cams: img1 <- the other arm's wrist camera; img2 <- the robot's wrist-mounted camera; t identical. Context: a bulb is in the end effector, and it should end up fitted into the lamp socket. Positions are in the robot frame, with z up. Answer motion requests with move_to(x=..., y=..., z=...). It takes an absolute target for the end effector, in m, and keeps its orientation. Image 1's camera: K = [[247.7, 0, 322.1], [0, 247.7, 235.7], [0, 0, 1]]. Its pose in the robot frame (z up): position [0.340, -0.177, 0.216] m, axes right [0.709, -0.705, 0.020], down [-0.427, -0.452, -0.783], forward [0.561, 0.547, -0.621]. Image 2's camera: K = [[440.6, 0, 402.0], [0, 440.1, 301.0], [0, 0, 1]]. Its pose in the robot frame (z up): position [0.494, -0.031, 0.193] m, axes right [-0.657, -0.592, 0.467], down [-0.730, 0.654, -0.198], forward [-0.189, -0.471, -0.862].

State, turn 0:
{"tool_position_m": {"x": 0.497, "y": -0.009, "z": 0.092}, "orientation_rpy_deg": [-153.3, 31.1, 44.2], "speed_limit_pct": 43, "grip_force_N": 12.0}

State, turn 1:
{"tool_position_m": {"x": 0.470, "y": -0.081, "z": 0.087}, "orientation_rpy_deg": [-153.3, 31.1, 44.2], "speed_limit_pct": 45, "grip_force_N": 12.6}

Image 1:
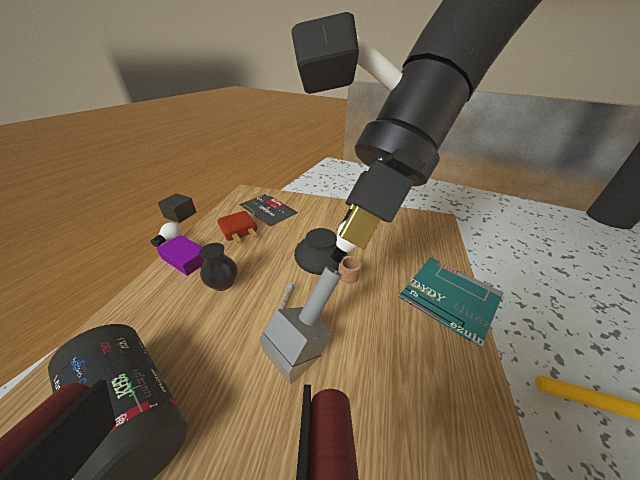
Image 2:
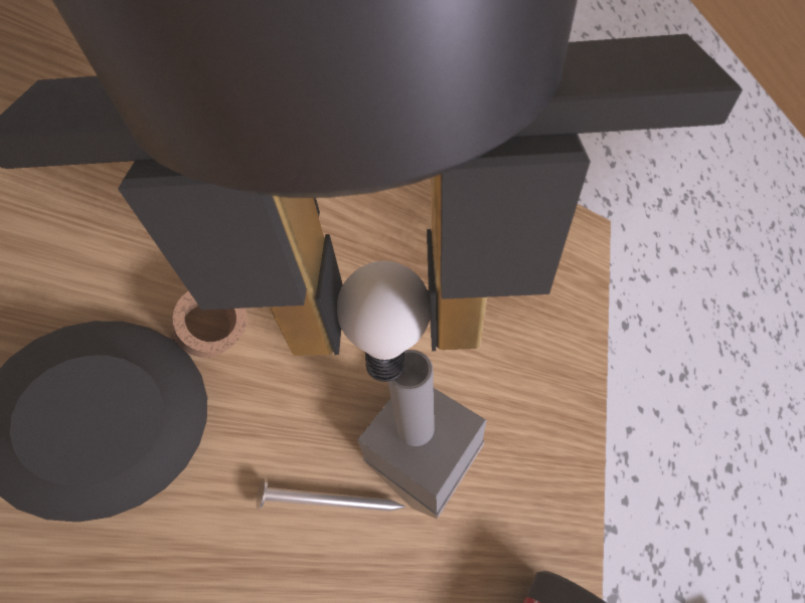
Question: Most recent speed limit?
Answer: 45%
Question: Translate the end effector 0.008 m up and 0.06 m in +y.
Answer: move_to(x=0.470, y=-0.021, z=0.095)
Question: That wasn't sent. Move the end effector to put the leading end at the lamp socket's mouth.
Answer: move_to(x=0.462, y=-0.088, z=0.084)
